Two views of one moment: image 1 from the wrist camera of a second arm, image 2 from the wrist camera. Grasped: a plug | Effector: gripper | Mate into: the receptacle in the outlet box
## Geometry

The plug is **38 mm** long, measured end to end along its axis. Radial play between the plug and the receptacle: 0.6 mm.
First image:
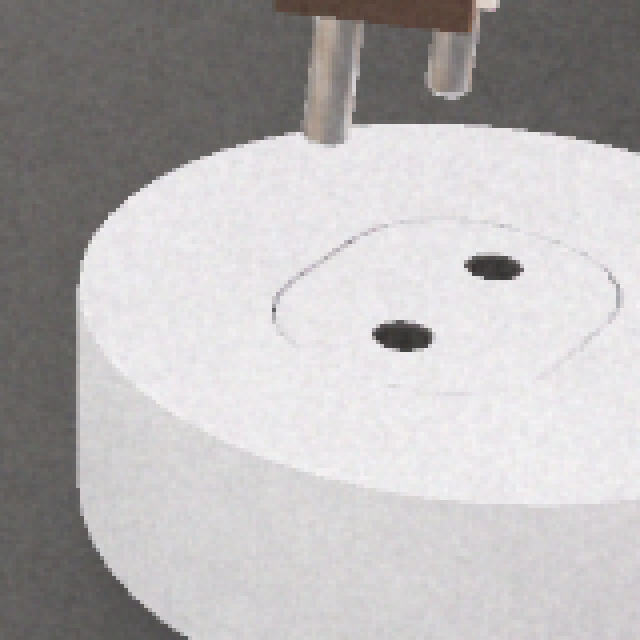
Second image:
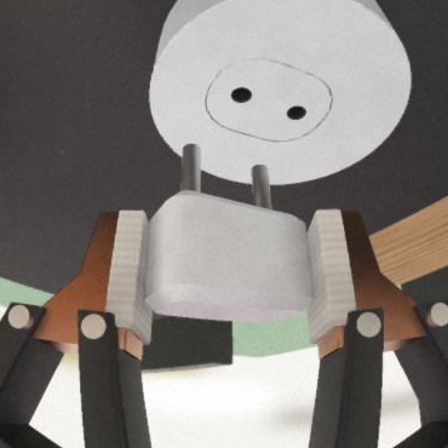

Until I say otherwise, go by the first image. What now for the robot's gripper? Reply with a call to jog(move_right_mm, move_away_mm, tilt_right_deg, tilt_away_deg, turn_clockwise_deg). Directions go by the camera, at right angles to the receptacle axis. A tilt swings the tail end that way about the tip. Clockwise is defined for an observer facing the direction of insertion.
jog(7.5, 12.6, -3, -1, -6)

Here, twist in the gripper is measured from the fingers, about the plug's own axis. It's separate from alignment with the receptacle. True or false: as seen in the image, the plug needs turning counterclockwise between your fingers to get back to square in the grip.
True

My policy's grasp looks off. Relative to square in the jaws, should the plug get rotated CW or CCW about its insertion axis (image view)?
CCW
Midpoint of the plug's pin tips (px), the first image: (387, 114)
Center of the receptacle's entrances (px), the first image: (449, 300)
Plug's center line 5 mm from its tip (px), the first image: (394, 64)
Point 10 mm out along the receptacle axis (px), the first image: (457, 213)
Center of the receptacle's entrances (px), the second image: (269, 104)
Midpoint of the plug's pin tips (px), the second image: (226, 157)
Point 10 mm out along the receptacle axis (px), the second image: (272, 128)
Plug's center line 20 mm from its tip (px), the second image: (229, 232)
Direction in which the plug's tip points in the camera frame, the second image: [-0.02, -0.83, 0.56]
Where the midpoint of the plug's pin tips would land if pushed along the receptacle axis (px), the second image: (226, 88)
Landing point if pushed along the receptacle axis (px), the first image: (370, 353)
